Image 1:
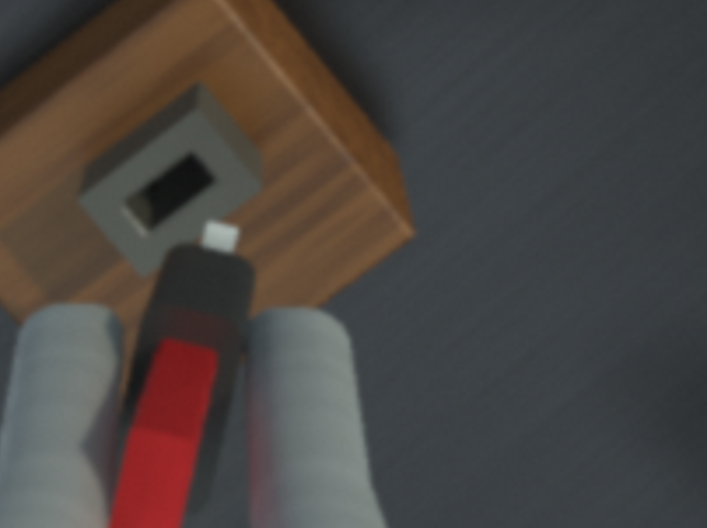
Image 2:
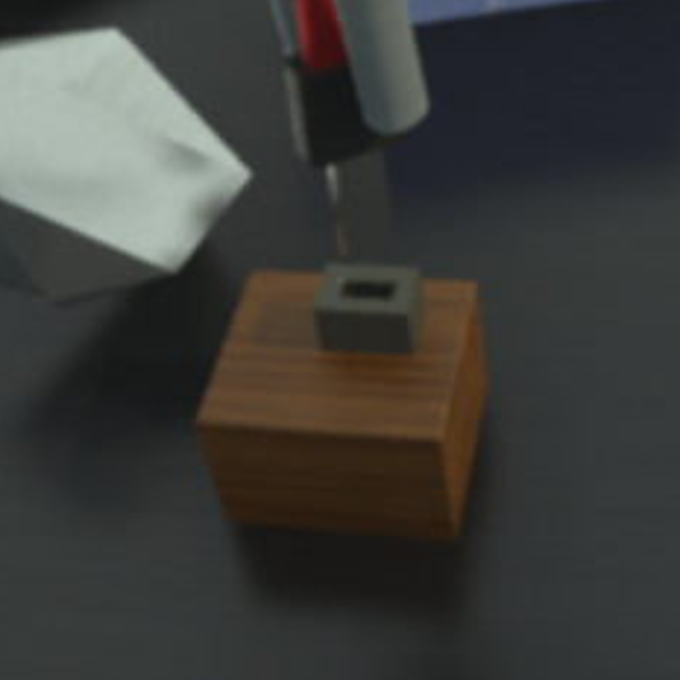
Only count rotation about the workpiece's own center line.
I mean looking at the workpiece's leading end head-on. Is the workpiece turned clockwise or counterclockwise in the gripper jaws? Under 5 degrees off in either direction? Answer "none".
Counterclockwise

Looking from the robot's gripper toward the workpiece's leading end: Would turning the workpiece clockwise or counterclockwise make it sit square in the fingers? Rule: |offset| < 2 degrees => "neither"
Counterclockwise

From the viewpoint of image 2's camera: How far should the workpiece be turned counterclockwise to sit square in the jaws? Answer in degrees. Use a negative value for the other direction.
11

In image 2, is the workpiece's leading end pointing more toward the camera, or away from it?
Away

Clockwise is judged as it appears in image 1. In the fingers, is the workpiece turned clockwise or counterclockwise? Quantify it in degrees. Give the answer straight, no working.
Clockwise, 11 degrees
